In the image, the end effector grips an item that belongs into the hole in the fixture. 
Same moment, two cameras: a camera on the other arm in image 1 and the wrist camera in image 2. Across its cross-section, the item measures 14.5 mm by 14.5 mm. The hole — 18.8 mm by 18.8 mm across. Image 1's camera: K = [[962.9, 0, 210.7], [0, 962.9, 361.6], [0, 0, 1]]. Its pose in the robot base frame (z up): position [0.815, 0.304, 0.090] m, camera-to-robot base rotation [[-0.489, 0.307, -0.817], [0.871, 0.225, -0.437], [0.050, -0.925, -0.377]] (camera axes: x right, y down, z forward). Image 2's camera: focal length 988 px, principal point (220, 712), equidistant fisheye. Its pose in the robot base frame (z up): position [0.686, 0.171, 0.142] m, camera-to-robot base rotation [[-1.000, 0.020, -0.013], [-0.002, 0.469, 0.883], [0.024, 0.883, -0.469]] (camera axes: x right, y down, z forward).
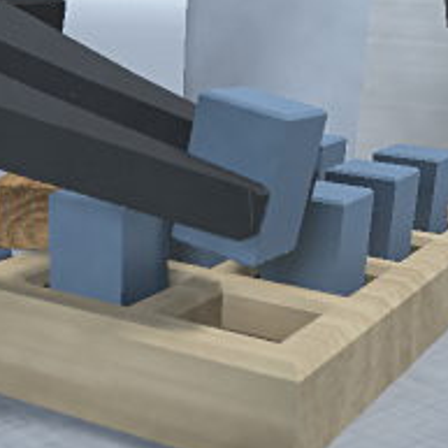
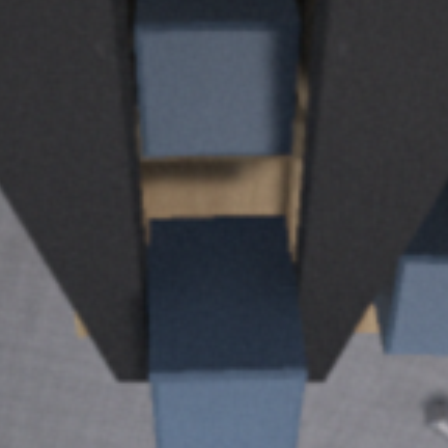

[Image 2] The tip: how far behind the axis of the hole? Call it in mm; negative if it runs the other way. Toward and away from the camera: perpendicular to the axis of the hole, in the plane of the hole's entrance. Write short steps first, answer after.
Image 2: tip at (216, 258), hole at (214, 232)
Image 1: tip at (233, 245), hole at (247, 308)
Let g be the gap along the axis, d the offset away from image 2's camera, and s the offset to the right in image 2
s ≈ 0.1 mm
In image 2 it looks 3.0 mm out along the axis: 0.56 g + 0.83 d = 3.0
In image 1 it looks 9.6 mm out along the axis: 0.95 g - 0.13 d + 0.29 s = 9.6
Solving: g = 9.7 mm, d = -2.9 mm
So: -2.9

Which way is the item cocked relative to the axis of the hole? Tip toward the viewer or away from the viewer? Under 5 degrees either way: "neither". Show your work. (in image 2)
If it were straight, the item would be seen about 36° from end-on
It's seen about 45° from end-on
Its tail end leans 45 - 36 = 9° away from the viewer, so its tip points toward the viewer
So: toward

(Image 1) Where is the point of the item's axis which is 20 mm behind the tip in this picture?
(261, 119)

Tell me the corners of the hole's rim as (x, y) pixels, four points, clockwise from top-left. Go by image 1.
(165, 312), (223, 283), (324, 304), (274, 338)

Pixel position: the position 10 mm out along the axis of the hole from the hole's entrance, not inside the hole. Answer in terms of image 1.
(251, 247)

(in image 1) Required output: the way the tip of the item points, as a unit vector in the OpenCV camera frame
[-0.20, 0.89, 0.42]

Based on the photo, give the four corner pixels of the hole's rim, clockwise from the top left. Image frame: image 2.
(131, 169), (297, 167), (289, 292), (140, 294)

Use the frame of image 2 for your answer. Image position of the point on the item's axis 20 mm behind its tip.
(226, 398)

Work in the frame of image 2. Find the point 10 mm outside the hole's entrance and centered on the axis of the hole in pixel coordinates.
(216, 281)

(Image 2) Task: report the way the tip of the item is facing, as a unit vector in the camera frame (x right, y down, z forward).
[-0.05, -0.94, 0.33]

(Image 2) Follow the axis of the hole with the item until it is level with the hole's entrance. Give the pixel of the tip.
(214, 212)

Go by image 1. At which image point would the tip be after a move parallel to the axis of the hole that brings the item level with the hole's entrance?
(230, 304)

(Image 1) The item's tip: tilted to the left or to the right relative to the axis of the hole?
left

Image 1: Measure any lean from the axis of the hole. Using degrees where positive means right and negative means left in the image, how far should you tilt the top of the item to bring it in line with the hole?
-9°
